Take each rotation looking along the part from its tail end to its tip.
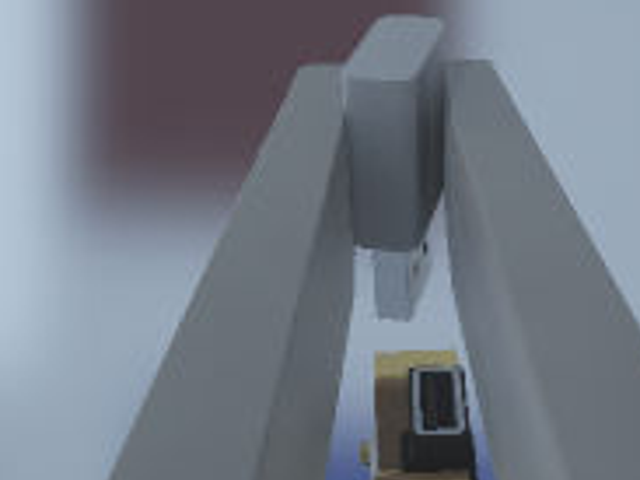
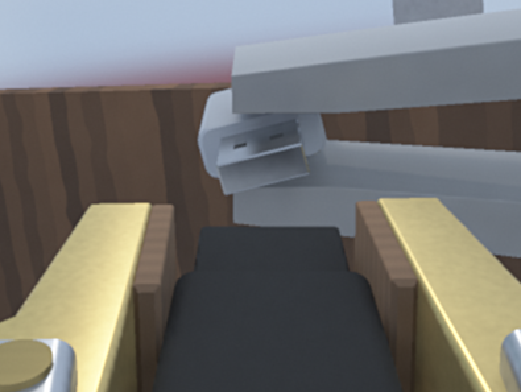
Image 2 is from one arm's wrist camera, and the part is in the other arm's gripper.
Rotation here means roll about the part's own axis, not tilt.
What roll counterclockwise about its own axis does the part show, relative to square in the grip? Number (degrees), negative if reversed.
-14.8
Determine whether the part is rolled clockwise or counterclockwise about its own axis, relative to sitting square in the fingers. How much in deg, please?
14.8° clockwise
